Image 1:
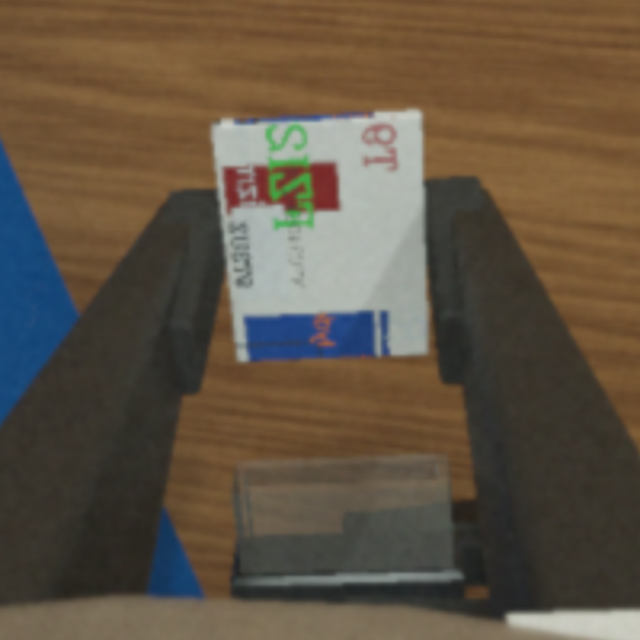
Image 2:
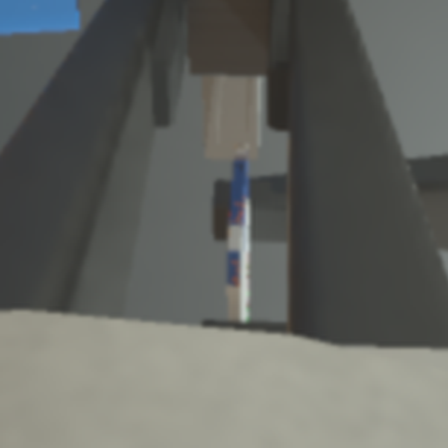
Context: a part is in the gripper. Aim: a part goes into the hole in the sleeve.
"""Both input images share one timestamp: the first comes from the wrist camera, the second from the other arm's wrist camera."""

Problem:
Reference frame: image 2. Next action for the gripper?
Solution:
It's lined up and straight, so push it straight in.
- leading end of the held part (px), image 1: (332,354)
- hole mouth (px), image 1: (341,473)
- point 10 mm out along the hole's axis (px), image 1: (336,411)
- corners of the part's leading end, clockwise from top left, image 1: (239,353), (427,346), (427,354), (238,362)
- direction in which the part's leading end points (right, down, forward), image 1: [0.06, 0.90, 0.44]
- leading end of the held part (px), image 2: (237,194)
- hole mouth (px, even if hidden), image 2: (236,94)
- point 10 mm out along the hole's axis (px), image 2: (237,148)
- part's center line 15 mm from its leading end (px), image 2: (238,267)
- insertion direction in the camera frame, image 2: [-0.01, -0.88, -0.48]
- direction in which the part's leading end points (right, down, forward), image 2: [-0.01, -0.88, -0.48]
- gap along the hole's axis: 19 mm
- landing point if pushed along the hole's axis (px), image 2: (236,94)
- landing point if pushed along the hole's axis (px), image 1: (341,473)
